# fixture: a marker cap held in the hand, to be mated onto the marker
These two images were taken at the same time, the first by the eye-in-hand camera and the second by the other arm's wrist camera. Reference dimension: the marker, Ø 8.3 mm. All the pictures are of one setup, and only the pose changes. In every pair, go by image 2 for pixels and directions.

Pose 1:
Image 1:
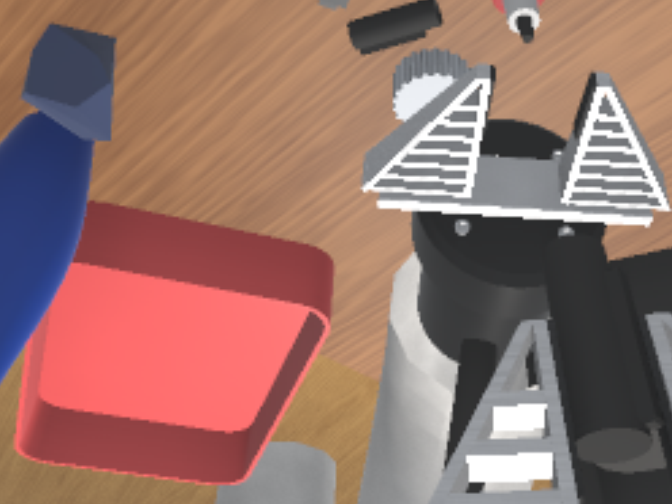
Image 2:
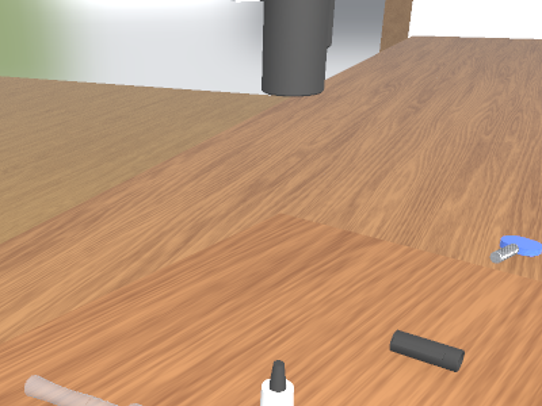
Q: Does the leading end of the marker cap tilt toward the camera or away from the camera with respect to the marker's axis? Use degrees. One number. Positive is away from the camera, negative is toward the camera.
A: 0
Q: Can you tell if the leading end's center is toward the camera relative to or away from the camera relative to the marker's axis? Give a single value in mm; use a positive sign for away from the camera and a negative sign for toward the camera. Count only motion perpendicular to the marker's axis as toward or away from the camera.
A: 0.0
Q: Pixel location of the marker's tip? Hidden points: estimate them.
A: [278, 363]
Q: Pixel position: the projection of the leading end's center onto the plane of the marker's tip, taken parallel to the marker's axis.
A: [278, 363]

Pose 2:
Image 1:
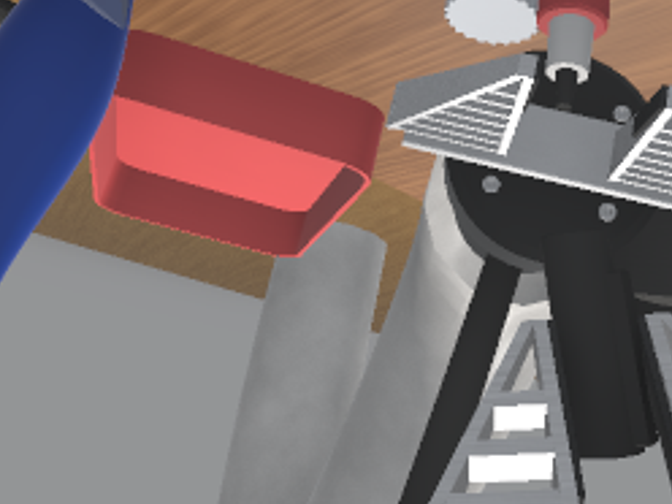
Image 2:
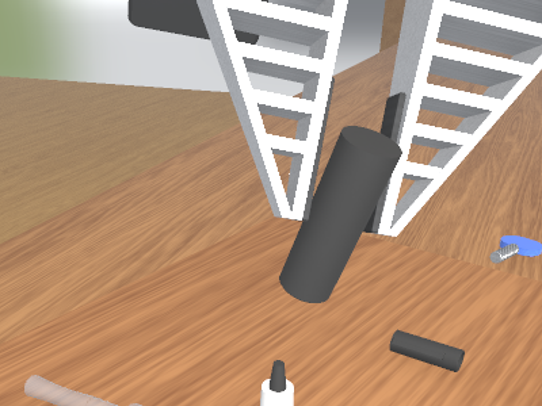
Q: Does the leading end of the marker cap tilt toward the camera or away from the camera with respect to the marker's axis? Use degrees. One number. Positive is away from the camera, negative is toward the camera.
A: 9
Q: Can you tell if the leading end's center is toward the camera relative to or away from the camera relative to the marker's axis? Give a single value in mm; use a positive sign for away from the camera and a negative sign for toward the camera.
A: -2.7
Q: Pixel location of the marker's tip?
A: [278, 363]
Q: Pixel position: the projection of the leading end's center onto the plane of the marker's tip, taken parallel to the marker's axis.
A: [298, 370]

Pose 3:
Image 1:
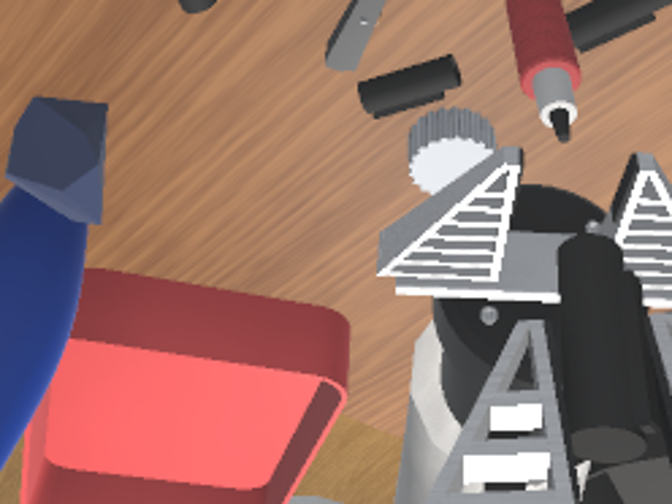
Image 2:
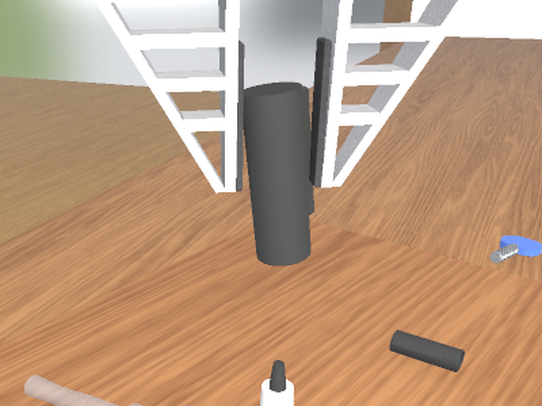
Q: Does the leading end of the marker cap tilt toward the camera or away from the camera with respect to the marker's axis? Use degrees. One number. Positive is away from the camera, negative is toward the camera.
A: 1
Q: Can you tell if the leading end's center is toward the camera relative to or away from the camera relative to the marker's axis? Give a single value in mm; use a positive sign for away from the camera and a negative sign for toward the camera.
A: -0.1
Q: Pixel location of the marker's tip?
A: [278, 363]
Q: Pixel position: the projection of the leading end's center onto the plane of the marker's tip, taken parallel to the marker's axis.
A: [278, 363]

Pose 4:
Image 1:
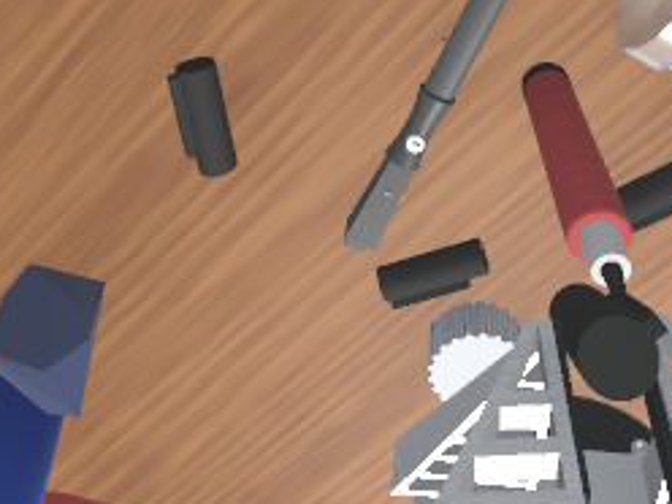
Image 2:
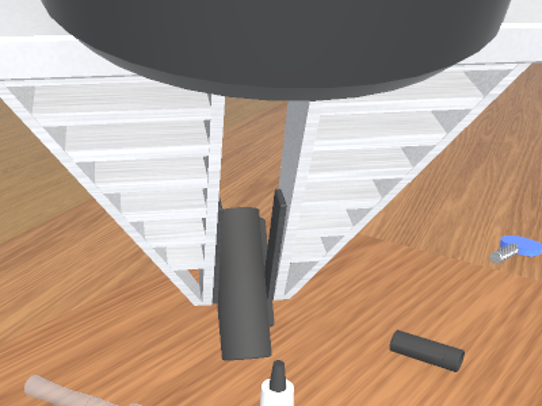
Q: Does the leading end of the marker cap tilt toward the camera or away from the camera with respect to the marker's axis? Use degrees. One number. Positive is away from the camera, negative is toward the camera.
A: -31
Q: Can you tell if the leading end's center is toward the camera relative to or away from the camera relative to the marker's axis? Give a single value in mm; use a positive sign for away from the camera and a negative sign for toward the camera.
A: -3.2
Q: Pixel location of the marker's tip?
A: [278, 363]
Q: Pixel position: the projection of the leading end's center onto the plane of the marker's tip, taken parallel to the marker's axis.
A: [246, 369]

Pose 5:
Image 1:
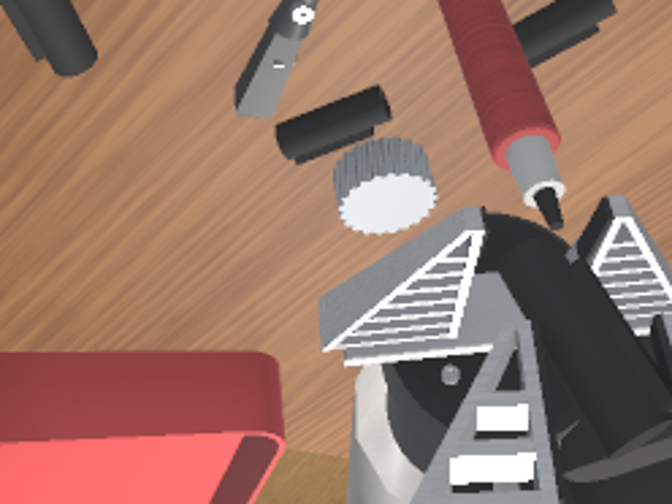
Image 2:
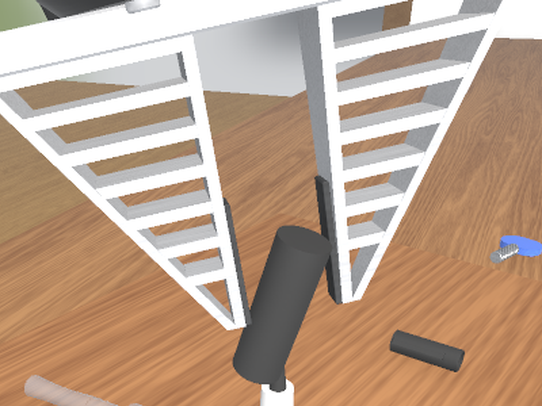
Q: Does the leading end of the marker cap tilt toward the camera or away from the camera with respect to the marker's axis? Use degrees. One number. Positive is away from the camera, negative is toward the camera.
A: 3
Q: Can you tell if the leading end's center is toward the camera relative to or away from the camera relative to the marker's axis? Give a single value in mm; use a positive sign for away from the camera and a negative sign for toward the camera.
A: -4.9
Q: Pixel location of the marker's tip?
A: [278, 363]
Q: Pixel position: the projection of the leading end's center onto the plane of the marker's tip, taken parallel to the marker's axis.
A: [256, 374]
